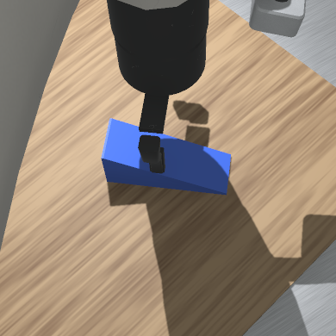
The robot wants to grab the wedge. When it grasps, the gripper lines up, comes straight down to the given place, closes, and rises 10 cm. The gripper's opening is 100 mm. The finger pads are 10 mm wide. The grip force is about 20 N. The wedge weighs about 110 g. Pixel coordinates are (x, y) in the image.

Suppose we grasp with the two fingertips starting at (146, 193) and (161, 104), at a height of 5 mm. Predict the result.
It's held firmly, and lifts cleanly.
